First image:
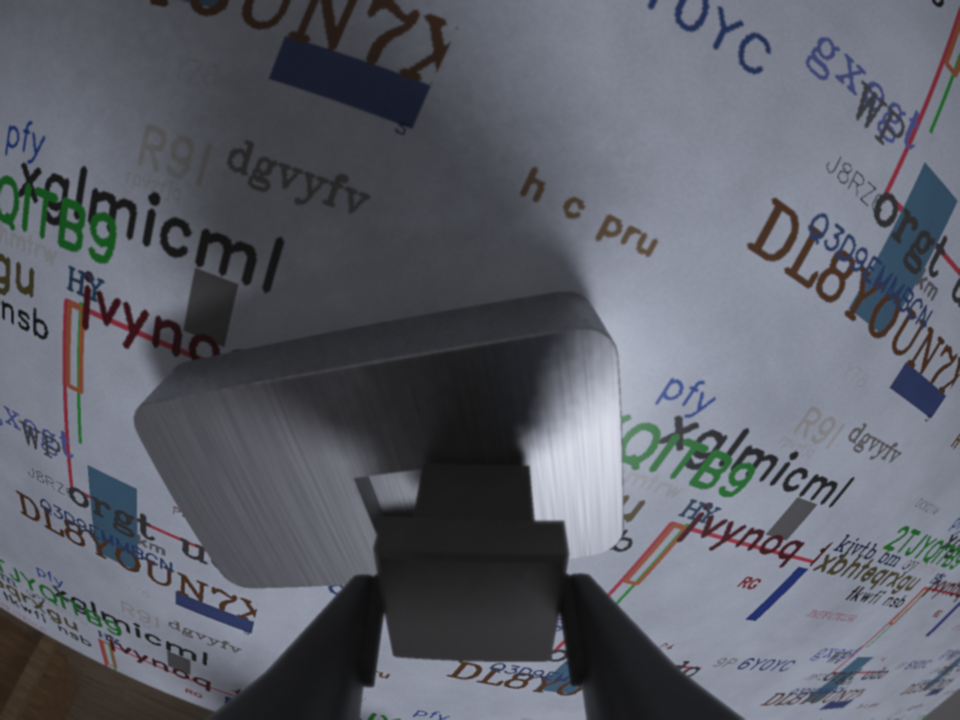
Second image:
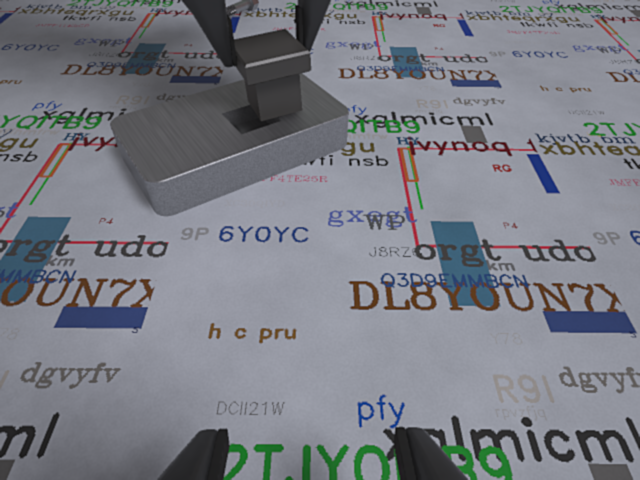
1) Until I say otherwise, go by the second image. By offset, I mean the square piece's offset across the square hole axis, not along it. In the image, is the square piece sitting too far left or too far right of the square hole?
Right
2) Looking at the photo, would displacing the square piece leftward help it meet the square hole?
Yes
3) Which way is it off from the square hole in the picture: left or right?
Right
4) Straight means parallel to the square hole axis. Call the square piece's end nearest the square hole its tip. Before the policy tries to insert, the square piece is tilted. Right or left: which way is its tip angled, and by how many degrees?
Right, 3.0 degrees
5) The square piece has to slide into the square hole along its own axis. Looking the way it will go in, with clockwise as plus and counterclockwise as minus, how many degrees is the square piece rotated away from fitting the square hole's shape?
+10.3°
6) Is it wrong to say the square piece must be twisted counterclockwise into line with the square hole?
No
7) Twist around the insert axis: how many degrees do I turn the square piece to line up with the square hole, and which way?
10.3°, counterclockwise
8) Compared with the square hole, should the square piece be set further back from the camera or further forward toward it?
Further forward
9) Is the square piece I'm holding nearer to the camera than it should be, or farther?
It's farther than it should be.
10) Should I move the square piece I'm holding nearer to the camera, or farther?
I should move it nearer.
